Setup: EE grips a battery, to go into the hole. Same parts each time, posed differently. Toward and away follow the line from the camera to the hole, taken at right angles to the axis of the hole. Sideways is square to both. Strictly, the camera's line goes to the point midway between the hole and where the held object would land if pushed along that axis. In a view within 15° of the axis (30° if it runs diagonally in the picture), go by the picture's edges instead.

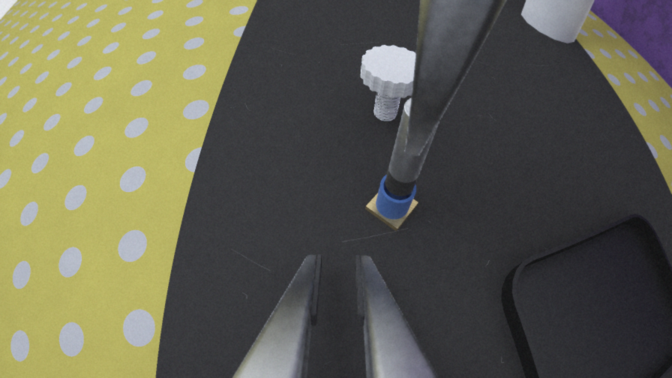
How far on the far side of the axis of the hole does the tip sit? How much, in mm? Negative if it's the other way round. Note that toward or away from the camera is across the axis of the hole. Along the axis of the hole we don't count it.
0
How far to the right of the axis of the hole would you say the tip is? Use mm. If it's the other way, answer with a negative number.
0
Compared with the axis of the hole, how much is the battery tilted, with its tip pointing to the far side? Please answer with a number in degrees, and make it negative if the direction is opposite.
0
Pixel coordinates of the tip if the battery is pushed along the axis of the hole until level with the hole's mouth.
[398, 186]
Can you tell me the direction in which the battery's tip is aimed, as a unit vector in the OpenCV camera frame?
[-0.03, 0.54, 0.84]

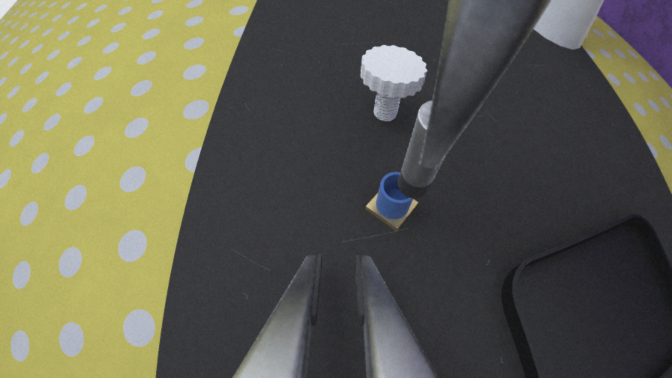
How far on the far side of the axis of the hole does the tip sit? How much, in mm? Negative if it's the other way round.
-5
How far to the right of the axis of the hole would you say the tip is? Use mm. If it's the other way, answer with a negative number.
6
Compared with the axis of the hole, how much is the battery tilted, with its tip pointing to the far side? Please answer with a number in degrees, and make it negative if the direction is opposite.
8
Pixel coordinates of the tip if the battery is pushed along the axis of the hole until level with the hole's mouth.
[407, 199]
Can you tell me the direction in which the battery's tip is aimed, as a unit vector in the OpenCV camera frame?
[0.03, 0.42, 0.91]

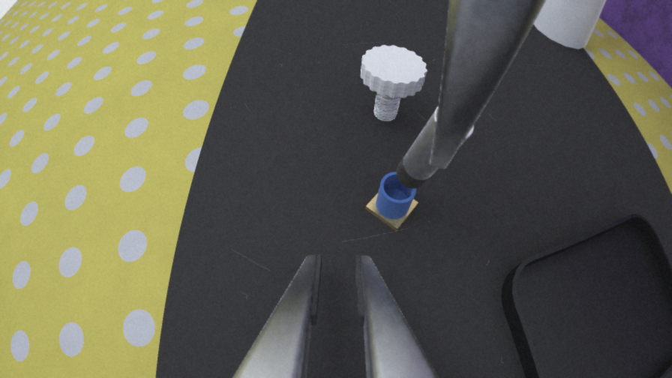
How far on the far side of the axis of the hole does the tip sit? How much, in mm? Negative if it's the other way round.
0
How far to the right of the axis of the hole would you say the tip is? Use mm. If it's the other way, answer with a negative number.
4
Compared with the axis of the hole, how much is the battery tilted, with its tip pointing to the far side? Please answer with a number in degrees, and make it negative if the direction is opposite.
12
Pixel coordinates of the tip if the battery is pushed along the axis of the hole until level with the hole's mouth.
[405, 189]
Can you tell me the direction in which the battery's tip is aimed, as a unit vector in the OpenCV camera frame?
[-0.09, 0.31, 0.95]

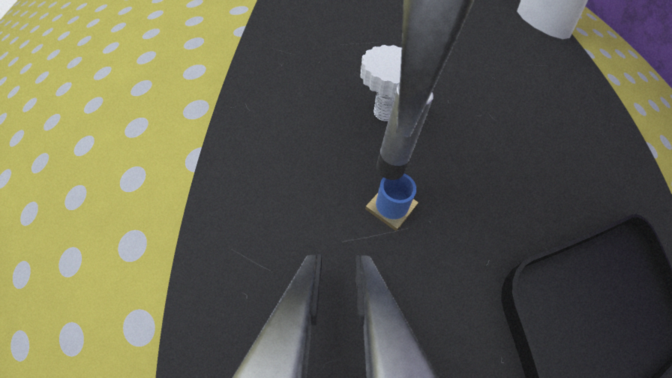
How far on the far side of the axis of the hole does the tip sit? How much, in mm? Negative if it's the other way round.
6
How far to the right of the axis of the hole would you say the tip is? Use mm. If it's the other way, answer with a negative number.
-6
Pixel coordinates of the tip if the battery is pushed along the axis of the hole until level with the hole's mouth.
[389, 173]
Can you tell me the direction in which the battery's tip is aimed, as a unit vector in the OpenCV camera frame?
[-0.06, 0.53, 0.85]

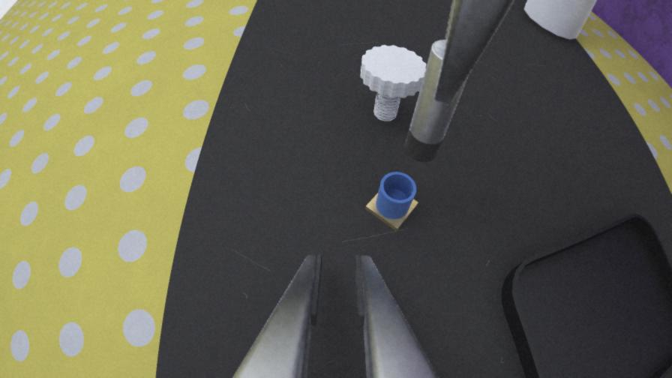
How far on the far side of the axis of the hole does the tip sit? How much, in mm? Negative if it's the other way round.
2
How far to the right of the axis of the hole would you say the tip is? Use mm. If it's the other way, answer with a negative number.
4
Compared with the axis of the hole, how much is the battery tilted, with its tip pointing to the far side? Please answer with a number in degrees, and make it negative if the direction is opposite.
0
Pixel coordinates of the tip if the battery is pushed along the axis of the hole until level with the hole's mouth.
[407, 186]
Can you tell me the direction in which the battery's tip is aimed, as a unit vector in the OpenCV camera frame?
[-0.03, 0.54, 0.84]

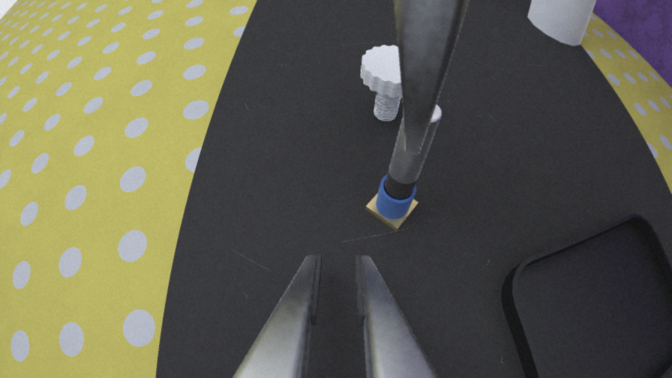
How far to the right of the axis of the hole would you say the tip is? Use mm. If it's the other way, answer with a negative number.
0
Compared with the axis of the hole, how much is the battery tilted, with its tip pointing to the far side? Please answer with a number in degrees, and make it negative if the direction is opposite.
-3
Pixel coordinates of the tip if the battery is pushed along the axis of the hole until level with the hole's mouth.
[398, 187]
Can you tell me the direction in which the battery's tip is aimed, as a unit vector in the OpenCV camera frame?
[-0.05, 0.58, 0.81]
